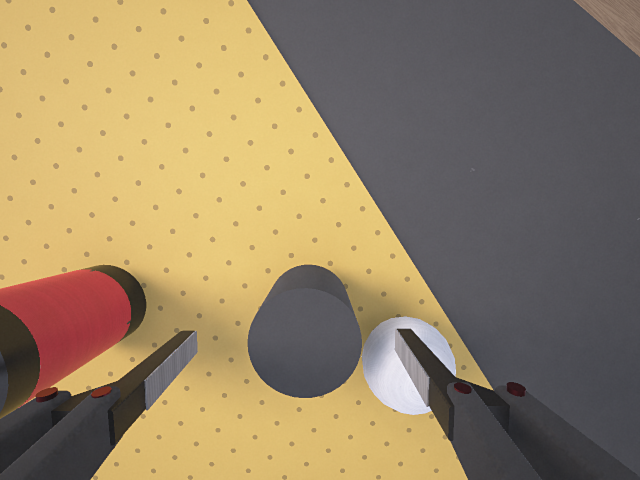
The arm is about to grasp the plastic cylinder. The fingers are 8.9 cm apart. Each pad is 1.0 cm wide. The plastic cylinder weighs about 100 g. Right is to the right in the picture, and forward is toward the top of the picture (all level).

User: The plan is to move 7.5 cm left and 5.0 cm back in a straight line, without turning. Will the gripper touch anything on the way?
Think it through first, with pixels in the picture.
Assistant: Path of the gripper's tip: (296, 340) to (135, 444)
Height above the table: 5.3 cm to 5.3 cm
After 1.9 cm, a finger hits the plastic cylinder at (360, 355).
Answer: Yes
